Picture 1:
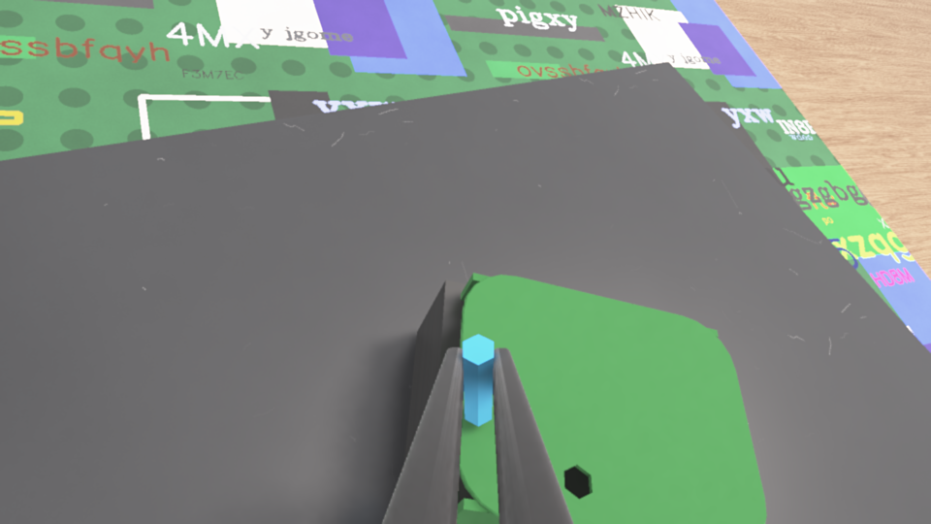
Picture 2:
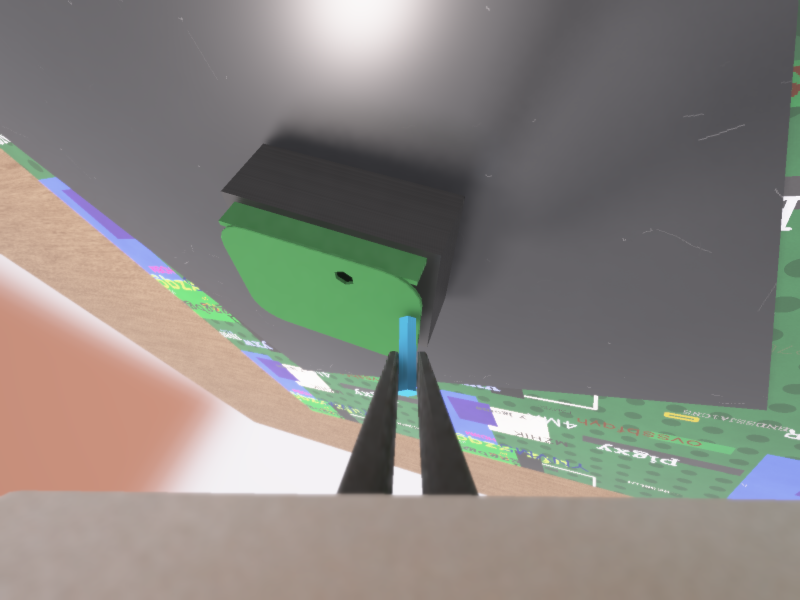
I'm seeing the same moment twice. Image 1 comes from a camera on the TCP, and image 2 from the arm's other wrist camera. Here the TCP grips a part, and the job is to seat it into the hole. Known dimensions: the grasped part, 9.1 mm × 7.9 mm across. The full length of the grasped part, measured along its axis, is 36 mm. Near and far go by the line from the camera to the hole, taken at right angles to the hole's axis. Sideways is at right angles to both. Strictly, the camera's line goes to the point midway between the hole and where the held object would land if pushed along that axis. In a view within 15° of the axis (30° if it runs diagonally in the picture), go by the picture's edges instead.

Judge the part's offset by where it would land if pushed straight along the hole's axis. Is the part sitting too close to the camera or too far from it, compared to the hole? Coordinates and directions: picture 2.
Too far

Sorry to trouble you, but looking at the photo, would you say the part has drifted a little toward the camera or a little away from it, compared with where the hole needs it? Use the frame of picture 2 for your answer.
away

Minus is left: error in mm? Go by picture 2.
36 mm

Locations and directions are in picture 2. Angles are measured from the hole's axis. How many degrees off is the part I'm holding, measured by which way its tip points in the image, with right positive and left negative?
-19°

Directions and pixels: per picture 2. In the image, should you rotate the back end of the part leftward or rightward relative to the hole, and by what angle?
Leftward, 19°
